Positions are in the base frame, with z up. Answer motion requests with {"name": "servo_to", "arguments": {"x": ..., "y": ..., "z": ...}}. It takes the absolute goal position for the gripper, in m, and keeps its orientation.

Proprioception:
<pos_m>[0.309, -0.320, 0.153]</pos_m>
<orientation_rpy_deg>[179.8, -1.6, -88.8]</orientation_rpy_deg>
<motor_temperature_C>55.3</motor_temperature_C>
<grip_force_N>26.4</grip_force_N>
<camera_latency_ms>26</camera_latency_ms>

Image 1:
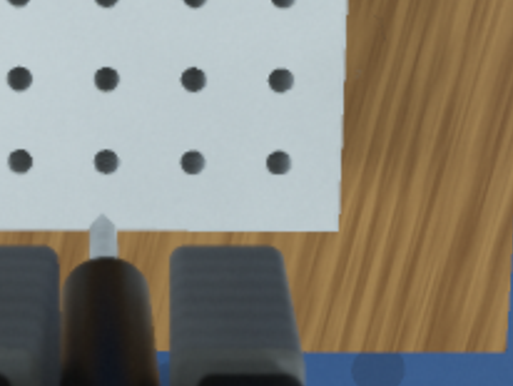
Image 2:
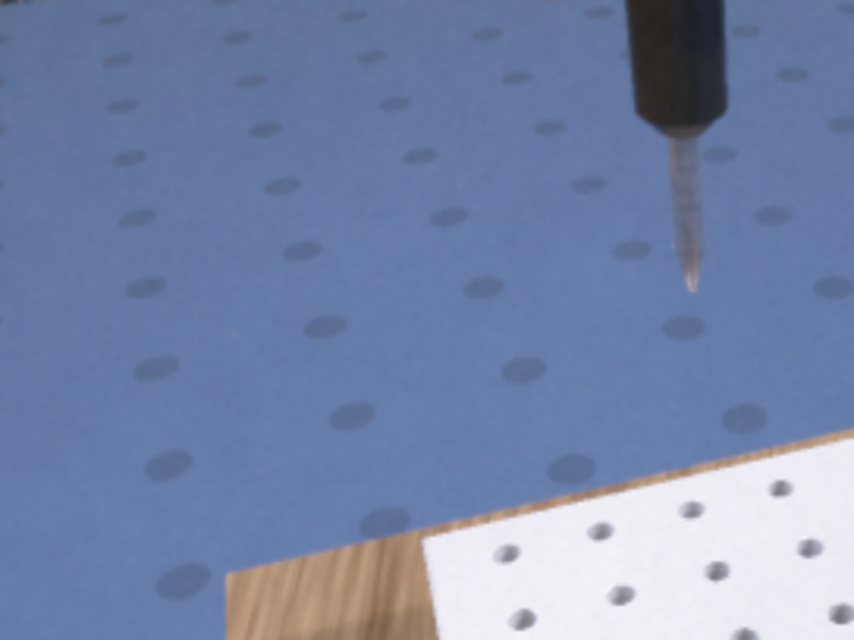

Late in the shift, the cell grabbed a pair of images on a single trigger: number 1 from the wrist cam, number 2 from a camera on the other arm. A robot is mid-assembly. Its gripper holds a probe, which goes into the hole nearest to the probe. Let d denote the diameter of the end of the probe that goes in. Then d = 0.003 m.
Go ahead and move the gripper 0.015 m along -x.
{"name": "servo_to", "arguments": {"x": 0.294, "y": -0.320, "z": 0.153}}
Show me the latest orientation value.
[179.8, -1.6, -88.8]
